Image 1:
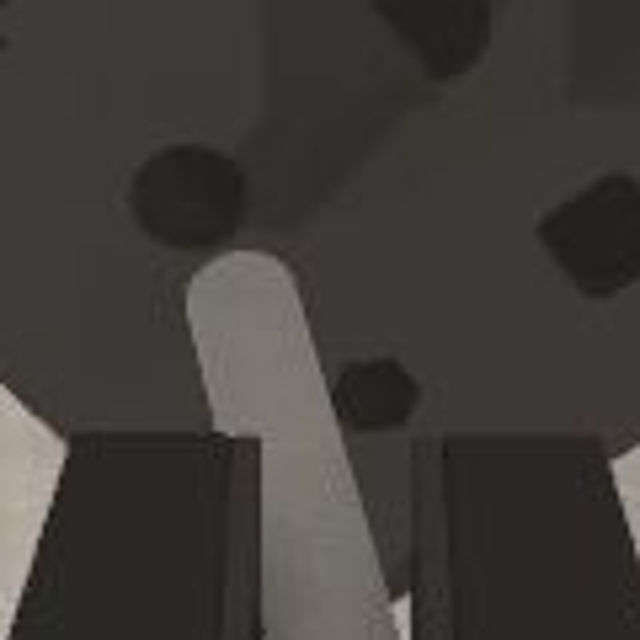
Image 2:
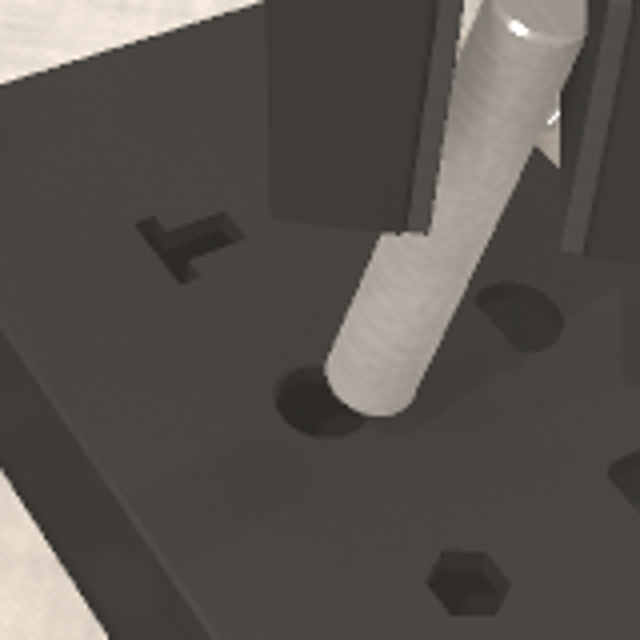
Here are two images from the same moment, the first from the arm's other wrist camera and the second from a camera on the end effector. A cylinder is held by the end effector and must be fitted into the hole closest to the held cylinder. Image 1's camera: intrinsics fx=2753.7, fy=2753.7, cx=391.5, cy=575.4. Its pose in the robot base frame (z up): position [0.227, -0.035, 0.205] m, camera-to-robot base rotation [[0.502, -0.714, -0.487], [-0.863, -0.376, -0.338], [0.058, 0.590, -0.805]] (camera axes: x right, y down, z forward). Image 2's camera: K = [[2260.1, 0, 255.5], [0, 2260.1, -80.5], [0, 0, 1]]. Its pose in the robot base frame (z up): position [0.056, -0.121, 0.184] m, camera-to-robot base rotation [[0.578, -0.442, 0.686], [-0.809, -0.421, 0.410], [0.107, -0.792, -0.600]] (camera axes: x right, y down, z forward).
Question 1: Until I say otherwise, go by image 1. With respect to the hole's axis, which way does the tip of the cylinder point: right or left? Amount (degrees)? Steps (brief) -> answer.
Tip at [240, 293]
30 mm back along its center line: [330, 623]
If it were straight, that would be at [248, 596]
The difference has a component of 82.4 px right
At about 19.75 px/mm, that's 82.4 / 19.75 = 4.2 mm
Its tail end leans asin(4.2 / 30) = 8° that way, so its tip points left
Answer: Left, 8°
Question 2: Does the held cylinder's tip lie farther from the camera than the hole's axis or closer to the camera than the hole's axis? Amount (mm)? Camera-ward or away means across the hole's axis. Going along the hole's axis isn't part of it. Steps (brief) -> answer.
Image 1: tip at [240, 293], hole at [191, 199]
Image 2: tip at [369, 380], hole at [322, 399]
Let g be the gap along the axis, d the offset away from image 1's camera, and s the offset to the right in image 1
s ≈ 2.8 mm
In image 1 it looks 5.5 mm out along the axis: 0.48 g + 0.88 d - 0.02 s = 5.5
In image 2 it looks 1.9 mm out along the axis: 0.66 g - 0.75 d + 0.04 s = 1.9
Solving: g = 6.1 mm, d = 3.0 mm
Answer: Farther, 3.0 mm
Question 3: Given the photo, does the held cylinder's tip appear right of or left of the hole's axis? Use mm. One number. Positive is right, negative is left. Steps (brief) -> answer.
Tip at [240, 293], hole at [191, 199]
Gap along the axis ≈ 6.1 mm
Pushed straight in, it lands at [238, 242]
Its miss has a component of 47.0 px right
Scale that way ≈ 16.55 px/mm
Offset = 47.0 / 16.55 = 2.8 mm
Answer: 2.8
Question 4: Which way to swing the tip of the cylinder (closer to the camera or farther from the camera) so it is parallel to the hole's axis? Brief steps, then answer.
If it were straight, the cylinder would be seen about 30° from end-on
It's seen about 35° from end-on
Its tail end leans 35 - 30 = 5° farther from the camera, so its tip points closer to the camera
Answer: Farther
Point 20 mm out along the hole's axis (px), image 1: [190, 376]
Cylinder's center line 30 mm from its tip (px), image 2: [499, 95]
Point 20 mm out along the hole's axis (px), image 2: [359, 203]
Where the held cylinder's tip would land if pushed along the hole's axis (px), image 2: [357, 436]
